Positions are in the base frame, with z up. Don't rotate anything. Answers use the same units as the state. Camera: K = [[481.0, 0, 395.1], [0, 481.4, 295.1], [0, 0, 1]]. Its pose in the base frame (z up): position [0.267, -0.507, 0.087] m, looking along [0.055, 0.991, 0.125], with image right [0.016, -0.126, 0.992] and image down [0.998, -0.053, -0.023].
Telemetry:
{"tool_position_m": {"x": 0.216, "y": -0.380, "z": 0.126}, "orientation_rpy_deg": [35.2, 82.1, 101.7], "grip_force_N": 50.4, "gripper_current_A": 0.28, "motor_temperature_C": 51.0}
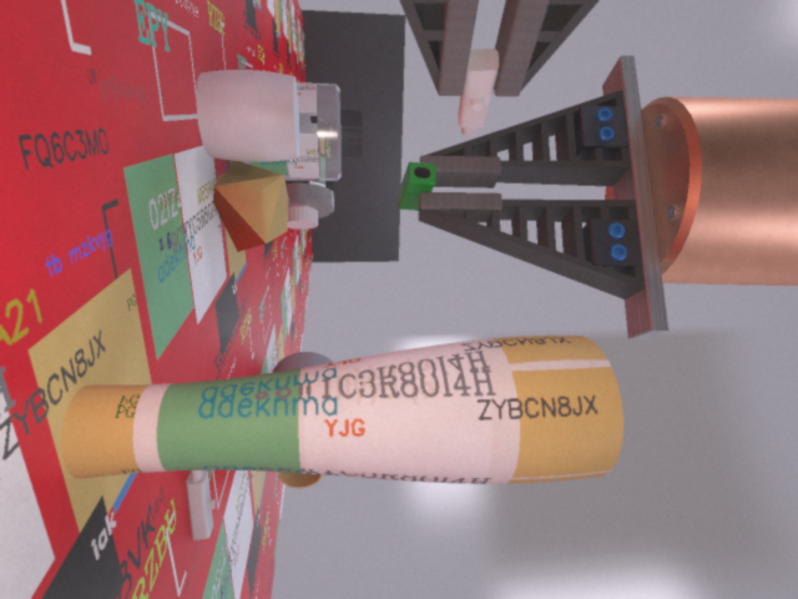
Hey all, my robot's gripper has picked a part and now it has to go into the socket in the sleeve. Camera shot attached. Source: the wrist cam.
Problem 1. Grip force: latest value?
50.4 N
